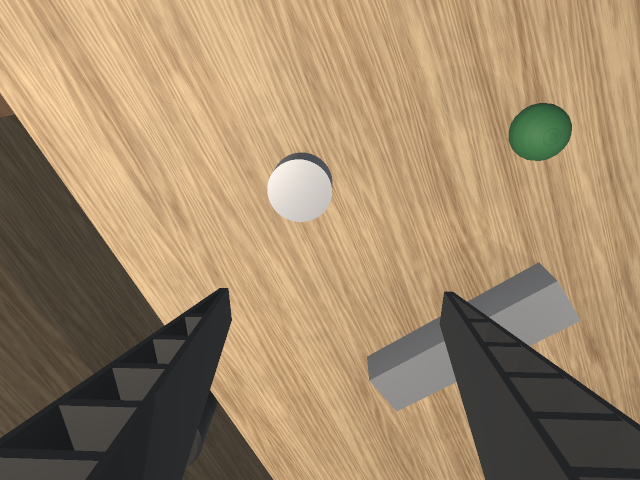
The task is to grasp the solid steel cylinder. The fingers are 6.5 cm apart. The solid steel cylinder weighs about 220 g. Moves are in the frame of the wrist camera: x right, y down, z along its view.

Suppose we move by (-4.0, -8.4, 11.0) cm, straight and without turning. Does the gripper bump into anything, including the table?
No.

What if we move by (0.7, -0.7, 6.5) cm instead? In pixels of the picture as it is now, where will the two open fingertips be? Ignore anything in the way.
(276, 267) and (415, 269)

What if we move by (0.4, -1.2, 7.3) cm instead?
(271, 255) and (405, 256)

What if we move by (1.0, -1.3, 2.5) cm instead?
(271, 258) and (447, 260)

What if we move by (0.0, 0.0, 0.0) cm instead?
(229, 304) and (442, 308)

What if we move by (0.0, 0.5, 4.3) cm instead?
(252, 300) and (410, 302)

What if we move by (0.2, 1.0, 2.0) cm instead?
(249, 323) and (431, 327)

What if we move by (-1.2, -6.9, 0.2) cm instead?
(192, 83) and (400, 83)

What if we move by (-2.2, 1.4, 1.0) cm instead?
(170, 340) and (364, 344)
